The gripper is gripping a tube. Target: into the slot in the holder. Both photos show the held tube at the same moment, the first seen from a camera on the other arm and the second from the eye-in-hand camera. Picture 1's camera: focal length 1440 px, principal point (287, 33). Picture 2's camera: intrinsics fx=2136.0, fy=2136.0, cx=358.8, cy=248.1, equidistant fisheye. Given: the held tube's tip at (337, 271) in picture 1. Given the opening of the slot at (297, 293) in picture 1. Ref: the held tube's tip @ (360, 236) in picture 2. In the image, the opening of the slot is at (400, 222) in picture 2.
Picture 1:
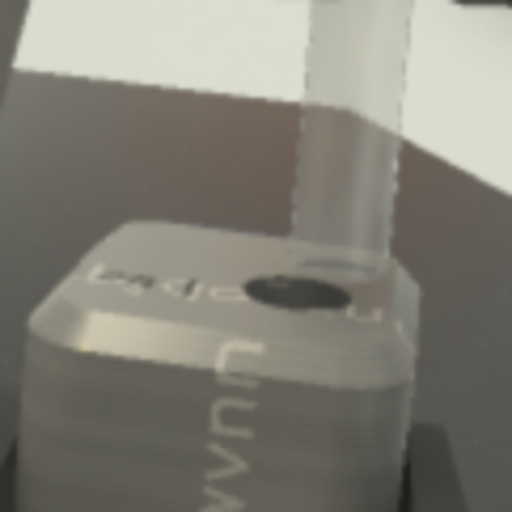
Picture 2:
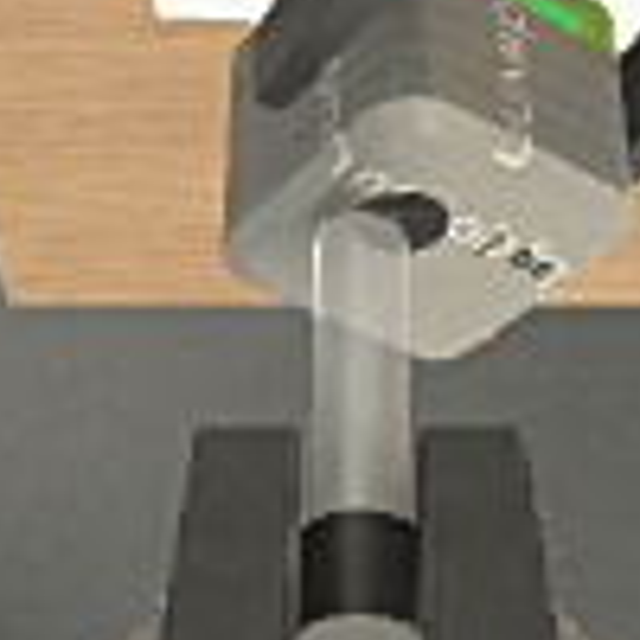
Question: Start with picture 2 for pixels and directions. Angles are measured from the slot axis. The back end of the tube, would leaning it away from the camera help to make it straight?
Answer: No
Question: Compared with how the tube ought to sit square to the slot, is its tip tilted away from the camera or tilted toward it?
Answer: Toward it
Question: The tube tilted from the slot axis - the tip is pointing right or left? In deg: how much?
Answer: 0 degrees
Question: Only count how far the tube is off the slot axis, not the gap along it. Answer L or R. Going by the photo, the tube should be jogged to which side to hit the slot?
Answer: R
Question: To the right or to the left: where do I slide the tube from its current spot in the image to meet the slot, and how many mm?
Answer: To the right, 3.7 mm
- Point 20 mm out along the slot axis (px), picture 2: (403, 404)
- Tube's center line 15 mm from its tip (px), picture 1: (353, 94)
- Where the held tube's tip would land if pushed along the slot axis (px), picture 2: (360, 222)
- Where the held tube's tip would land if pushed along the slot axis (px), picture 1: (334, 290)
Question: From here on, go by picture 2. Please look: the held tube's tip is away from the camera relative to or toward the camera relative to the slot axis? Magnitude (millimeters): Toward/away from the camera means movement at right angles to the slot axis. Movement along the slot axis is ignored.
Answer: Toward, 0.1 mm
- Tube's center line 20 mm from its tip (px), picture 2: (359, 425)
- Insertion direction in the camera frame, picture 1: [-0.11, 0.99, 0.13]
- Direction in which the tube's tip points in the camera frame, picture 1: [-0.09, 0.99, 0.09]
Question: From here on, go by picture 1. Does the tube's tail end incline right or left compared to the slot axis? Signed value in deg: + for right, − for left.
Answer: -1
